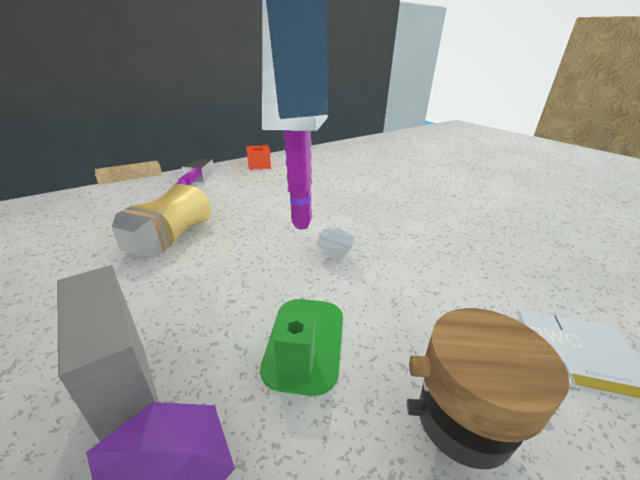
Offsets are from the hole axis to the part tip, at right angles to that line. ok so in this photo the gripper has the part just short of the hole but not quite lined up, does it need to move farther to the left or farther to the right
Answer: farther to the left
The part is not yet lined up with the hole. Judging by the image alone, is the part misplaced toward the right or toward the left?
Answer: Toward the right
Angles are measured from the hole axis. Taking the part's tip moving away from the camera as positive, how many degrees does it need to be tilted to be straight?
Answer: 2°
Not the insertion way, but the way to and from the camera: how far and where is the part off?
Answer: 4 mm too far from the camera
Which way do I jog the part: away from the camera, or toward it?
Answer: toward
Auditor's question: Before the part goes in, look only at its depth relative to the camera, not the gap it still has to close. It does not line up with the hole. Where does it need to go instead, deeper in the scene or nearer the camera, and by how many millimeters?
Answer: Nearer the camera, 4 mm
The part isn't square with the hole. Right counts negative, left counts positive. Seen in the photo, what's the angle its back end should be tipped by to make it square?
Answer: -2°
